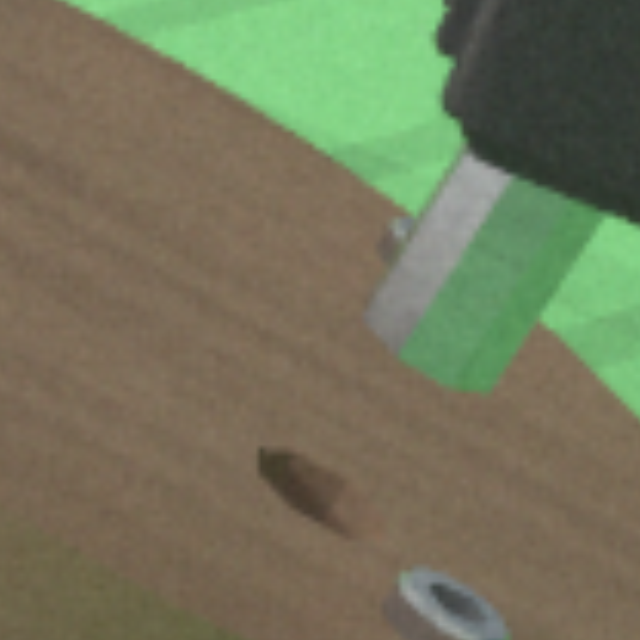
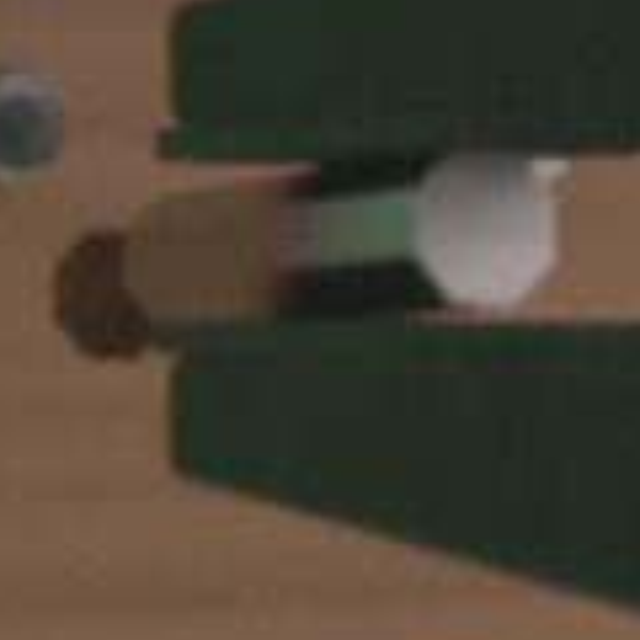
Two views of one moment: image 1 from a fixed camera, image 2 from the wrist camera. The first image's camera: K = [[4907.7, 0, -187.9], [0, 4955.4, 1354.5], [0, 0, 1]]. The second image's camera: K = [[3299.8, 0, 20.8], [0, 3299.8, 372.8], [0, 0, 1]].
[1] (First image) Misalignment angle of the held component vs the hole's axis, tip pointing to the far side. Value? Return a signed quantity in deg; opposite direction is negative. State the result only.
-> 1
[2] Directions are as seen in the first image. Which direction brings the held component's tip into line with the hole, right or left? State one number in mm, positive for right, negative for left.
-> -0.4
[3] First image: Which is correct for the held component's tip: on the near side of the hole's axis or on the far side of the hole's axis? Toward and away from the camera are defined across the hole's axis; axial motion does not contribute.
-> Near side
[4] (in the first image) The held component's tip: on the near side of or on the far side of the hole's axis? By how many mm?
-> 1.4 mm to the near side
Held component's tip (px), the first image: [426, 346]
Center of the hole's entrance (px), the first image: [321, 495]
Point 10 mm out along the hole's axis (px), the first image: [430, 324]
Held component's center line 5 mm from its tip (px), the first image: [482, 258]
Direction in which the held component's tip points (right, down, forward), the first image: [-0.47, 0.71, 0.53]
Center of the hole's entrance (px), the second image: [113, 294]
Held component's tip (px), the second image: [184, 263]
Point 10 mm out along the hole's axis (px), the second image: [190, 290]
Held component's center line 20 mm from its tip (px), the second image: [364, 241]
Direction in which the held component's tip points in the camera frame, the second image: [-0.39, 0.02, 0.92]
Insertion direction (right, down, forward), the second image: [-0.39, 0.00, 0.92]
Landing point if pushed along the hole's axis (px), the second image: [111, 268]
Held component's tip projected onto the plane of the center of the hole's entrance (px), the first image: [323, 508]
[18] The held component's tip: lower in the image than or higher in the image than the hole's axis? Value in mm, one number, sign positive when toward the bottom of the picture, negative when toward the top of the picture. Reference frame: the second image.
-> -1.5
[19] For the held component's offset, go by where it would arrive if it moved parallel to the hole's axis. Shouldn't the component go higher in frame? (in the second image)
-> No
